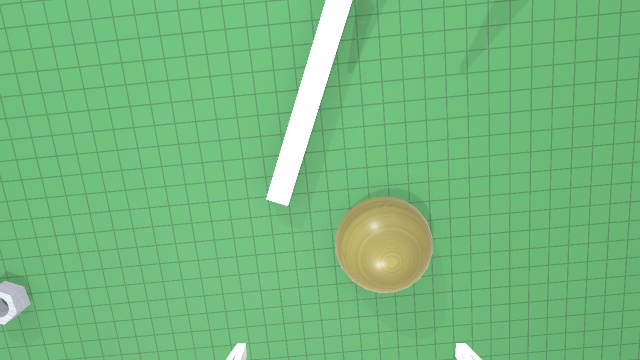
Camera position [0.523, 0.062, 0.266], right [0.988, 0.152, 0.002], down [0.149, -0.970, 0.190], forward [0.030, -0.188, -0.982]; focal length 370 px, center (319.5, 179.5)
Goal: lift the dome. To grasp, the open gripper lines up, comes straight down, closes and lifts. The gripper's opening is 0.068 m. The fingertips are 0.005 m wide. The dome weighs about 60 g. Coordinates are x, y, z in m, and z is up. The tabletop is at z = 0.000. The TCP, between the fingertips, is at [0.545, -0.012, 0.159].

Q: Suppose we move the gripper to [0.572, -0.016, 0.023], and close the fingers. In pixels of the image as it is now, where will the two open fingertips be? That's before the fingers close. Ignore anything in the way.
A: [322, 233] and [421, 233]

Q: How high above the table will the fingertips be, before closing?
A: 0.023 m

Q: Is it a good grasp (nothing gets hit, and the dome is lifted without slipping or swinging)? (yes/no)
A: no

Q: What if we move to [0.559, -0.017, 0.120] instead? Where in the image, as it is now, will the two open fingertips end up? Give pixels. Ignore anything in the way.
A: [293, 307] and [451, 307]

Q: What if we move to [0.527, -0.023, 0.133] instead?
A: [209, 326] and [381, 325]

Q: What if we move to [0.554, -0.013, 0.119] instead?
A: [285, 295] and [443, 294]
